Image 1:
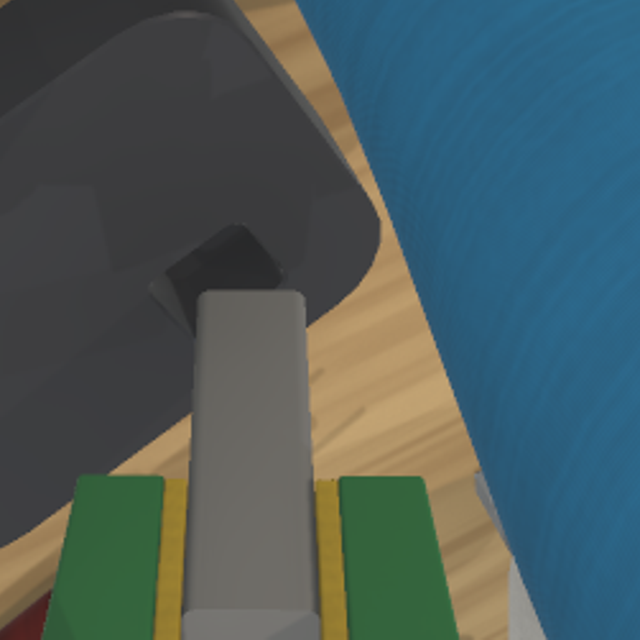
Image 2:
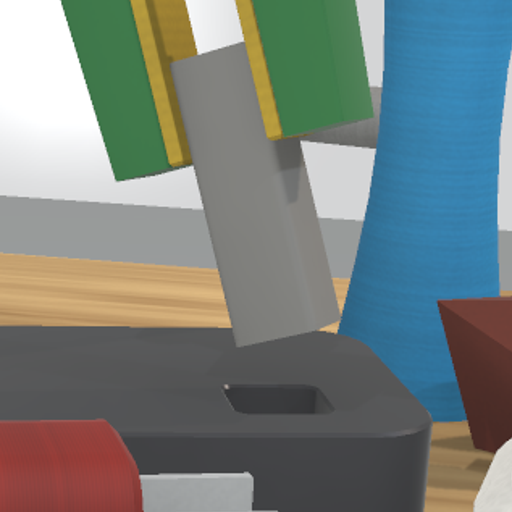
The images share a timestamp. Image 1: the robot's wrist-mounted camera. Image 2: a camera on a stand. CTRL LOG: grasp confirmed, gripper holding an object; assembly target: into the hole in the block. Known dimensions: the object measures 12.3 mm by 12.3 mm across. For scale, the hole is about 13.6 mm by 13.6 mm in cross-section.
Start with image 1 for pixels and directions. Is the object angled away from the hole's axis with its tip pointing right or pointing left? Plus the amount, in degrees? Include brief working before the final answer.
Tip at (251, 334)
30 mm back along its center line: (250, 563)
If it were straight, that would be at (354, 566)
The difference has a component of 94.2 px left
At about 10.62 px/mm, that's 94.2 / 10.62 = 8.9 mm
Its back end leans asin(8.9 / 30) = 17° that way, so its tip points right
=> Right, 17°
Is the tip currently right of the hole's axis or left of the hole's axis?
Right
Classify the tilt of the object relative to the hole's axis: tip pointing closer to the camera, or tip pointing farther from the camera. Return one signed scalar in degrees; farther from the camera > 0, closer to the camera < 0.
11
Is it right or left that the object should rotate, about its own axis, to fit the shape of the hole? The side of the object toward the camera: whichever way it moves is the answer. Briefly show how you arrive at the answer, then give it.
Across its tip, its midline runs from (198, 334) to (304, 334)
Matched to the hole, that would run from (205, 356) to (297, 312)
So it's rolled about 31° right
=> Left
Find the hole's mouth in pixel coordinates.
(219, 284)
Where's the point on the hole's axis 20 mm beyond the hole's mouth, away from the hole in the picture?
(277, 416)
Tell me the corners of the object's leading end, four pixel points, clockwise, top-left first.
(197, 290), (305, 290), (303, 377), (198, 376)
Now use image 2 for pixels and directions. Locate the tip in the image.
(289, 333)
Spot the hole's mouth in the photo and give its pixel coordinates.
(277, 398)
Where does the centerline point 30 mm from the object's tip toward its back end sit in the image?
(239, 122)
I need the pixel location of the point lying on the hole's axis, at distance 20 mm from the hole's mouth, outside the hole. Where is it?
(287, 259)
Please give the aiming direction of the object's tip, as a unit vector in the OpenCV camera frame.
[0.24, 0.97, 0.09]
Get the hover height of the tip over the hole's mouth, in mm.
9.4 mm
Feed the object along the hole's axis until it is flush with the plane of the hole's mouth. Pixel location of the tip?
(284, 397)
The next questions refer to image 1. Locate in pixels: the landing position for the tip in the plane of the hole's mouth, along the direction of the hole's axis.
(225, 276)
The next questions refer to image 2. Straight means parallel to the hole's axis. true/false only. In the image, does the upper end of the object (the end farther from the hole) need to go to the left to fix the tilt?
false
